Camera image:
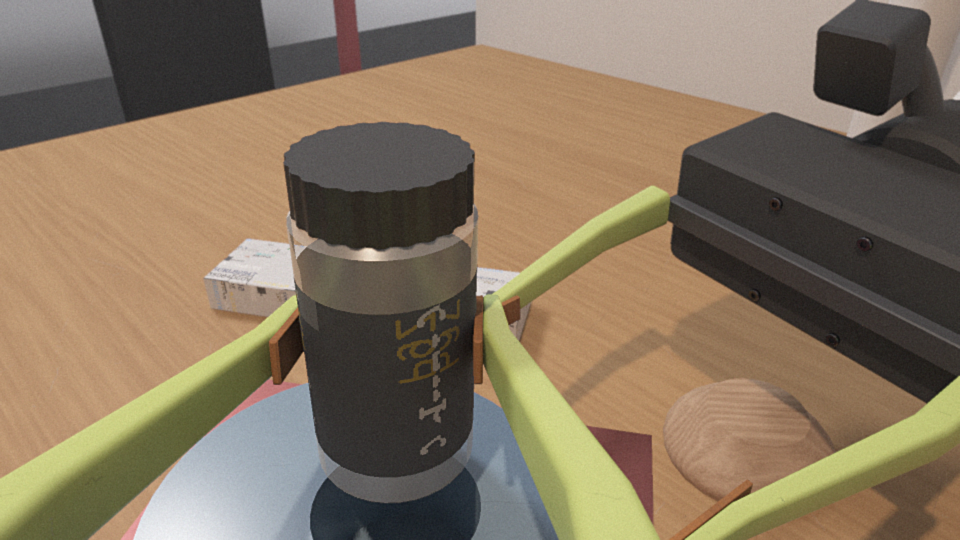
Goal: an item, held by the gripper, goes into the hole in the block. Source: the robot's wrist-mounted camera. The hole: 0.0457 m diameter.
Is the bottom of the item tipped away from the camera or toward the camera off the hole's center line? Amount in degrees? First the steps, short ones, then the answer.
If it were straight, the item would be seen about 44° from end-on
It's seen about 44° from end-on
Its top leans 44 - 44 = 0°
Answer: 0 degrees
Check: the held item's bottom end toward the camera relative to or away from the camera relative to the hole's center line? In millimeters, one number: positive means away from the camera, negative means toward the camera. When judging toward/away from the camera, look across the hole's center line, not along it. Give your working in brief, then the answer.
Bottom at (396, 446), hole at (396, 506)
Gap along the axis ≈ 11.9 mm
Pushed straight in, it lands at (399, 476)
Its miss has a component of 29.1 px away from the camera
Scale that way ≈ 2.87 px/mm
Offset = 29.1 / 2.87 = 10.1 mm
Answer: 10.1
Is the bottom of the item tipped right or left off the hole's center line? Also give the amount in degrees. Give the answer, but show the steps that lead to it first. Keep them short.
Bottom at (396, 446)
50 mm back along its center line: (388, 292)
If it were straight, that would be at (383, 292)
The difference has a component of 4.5 px right
At about 4.31 px/mm, that's 4.5 / 4.31 = 1.0 mm
Its top leans asin(1.0 / 50) = 1° that way, so its bottom points left
Answer: 1 degree left
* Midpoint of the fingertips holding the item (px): (395, 313)
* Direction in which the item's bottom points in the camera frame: [-0.02, 0.86, 0.52]
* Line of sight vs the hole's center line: 40 degrees
